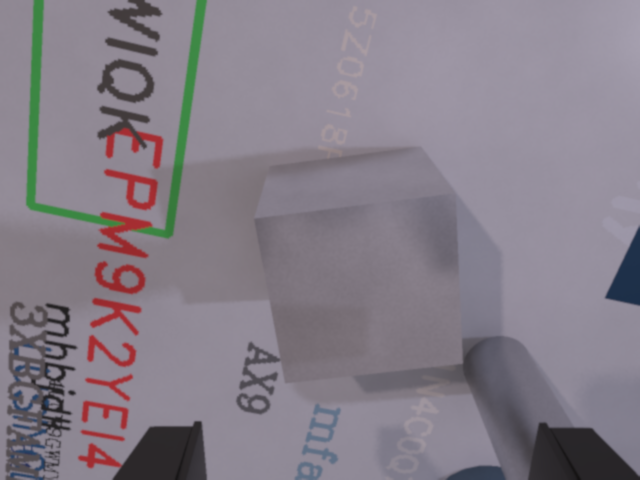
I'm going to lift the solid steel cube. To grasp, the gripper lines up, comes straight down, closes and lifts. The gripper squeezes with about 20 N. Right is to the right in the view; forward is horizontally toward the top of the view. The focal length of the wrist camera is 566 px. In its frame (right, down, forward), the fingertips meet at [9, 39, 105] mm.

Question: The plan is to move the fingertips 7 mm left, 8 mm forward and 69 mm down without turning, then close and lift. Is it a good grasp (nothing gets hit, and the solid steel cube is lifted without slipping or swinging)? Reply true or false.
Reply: false

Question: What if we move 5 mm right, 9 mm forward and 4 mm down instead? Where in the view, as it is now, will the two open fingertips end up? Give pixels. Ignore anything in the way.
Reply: [234, 397] and [560, 398]

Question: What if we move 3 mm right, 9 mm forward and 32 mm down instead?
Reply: [238, 319] and [501, 320]
